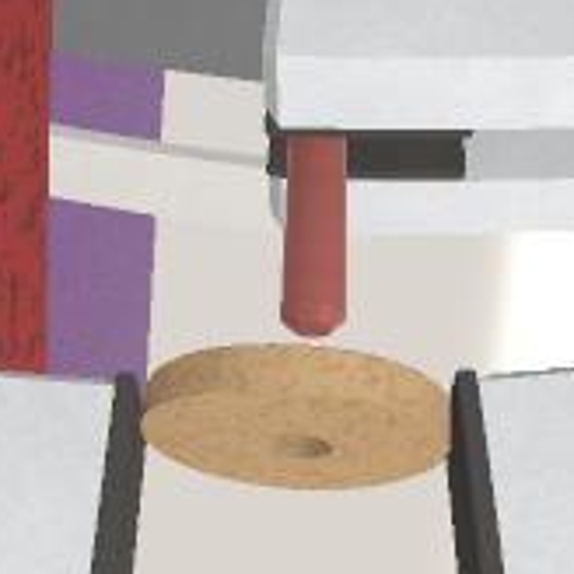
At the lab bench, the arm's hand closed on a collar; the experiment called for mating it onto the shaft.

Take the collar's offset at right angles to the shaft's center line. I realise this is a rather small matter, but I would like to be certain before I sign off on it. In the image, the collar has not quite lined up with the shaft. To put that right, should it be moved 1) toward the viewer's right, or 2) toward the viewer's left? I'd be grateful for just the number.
1
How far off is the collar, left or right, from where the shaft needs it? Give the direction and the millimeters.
1 mm left
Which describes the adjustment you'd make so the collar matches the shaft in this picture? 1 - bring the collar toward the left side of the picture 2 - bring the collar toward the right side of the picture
2
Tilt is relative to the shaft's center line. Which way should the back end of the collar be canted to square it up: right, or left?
It should be canted right.
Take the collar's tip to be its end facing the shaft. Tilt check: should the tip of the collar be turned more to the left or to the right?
left
